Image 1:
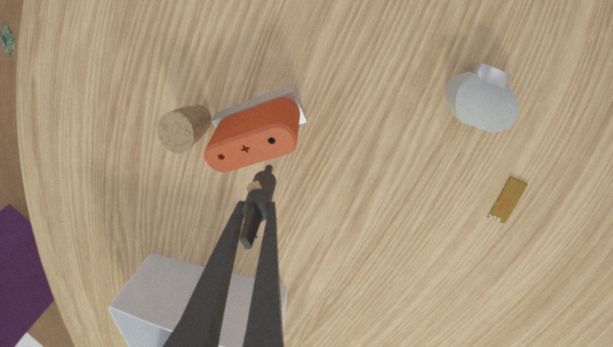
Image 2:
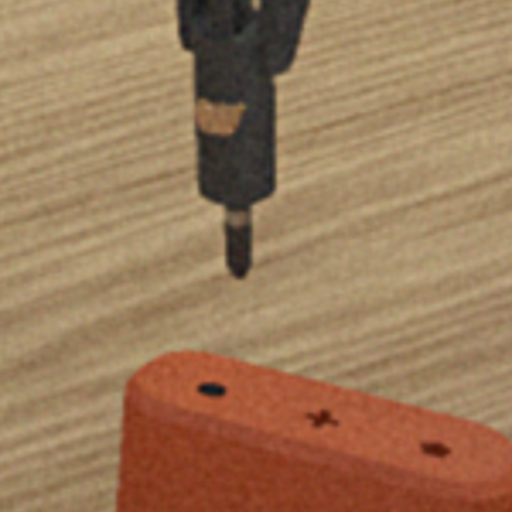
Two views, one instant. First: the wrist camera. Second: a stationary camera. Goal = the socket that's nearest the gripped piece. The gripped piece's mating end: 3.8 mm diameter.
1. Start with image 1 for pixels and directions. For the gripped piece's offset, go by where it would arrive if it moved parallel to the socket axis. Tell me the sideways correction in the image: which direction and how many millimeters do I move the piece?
Left, 1.9 mm
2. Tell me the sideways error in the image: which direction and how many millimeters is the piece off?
Right, 1.9 mm
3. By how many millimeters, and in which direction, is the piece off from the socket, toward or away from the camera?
4.2 mm away from the camera
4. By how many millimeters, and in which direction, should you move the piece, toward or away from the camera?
4.2 mm toward the camera
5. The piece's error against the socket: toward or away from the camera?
Away
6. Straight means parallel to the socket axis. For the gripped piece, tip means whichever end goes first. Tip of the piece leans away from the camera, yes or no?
Yes
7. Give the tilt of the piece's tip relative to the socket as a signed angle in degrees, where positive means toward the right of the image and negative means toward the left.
+3°
